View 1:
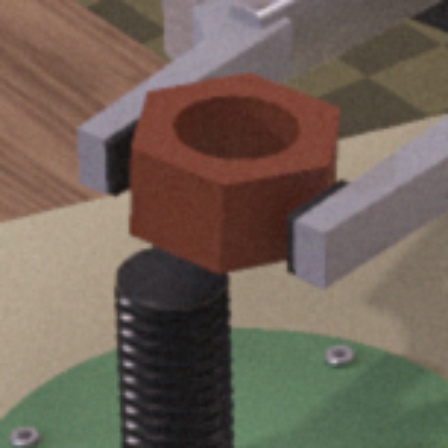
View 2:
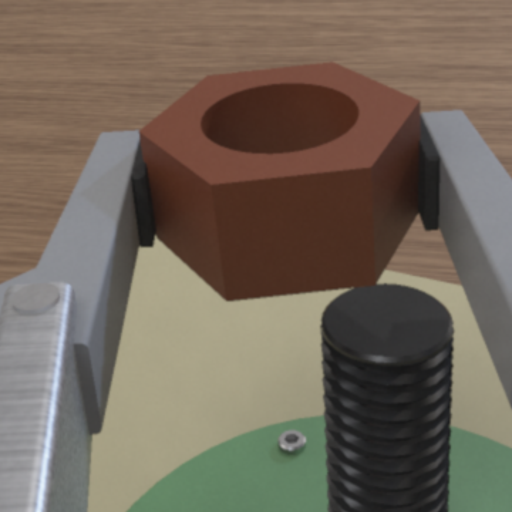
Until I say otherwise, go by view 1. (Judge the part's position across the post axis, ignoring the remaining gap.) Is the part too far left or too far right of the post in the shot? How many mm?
Right, 10.6 mm
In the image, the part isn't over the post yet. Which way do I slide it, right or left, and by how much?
Left, 10.6 mm
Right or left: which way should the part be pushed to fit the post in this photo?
It should be pushed to the left.
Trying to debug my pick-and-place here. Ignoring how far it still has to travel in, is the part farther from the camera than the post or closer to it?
Closer
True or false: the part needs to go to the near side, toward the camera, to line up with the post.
False
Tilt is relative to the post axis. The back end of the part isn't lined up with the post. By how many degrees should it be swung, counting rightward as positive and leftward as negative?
-3°
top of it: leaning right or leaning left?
right
